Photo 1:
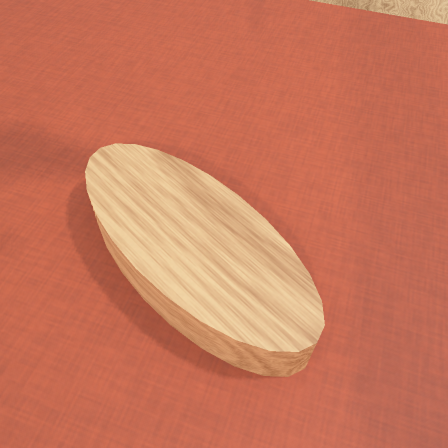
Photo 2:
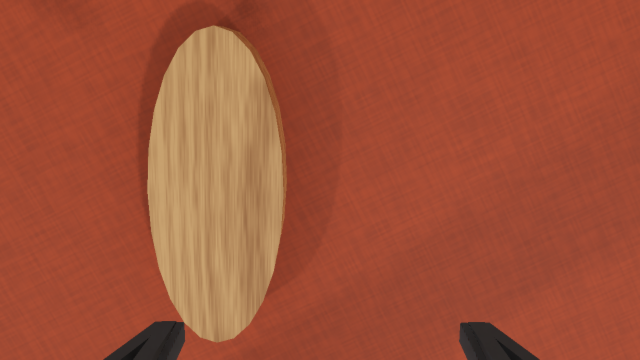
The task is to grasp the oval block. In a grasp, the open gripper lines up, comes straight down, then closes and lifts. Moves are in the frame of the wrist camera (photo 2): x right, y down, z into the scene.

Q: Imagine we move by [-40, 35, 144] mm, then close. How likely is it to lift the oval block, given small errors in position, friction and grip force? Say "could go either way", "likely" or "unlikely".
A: unlikely

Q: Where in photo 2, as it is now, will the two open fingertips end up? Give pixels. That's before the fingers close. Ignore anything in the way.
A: [163, 332] and [289, 332]

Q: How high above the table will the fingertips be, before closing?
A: 10 mm

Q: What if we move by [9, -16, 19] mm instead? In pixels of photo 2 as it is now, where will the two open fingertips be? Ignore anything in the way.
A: [244, 239] and [481, 239]

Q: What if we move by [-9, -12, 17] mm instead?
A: [160, 258] and [401, 258]

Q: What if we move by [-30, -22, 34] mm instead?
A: [97, 210] and [311, 210]

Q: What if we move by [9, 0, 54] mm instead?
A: [256, 285] and [446, 285]
